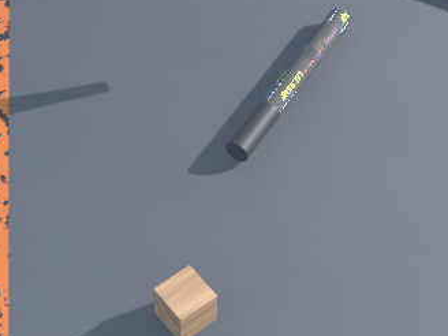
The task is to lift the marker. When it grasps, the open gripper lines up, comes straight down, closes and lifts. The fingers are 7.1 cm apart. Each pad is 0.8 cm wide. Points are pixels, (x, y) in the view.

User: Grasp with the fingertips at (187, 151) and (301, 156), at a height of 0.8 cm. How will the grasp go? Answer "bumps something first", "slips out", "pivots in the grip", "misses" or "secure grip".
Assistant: slips out
